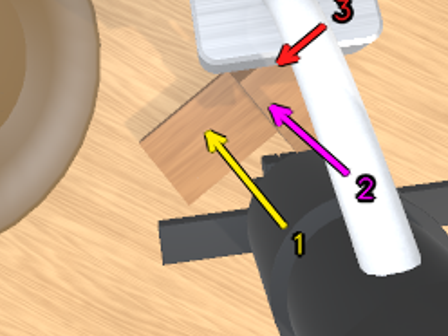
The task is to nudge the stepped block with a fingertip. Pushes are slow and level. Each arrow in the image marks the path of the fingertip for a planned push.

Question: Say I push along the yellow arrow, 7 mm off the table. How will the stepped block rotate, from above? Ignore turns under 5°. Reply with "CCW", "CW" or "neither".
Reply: CW
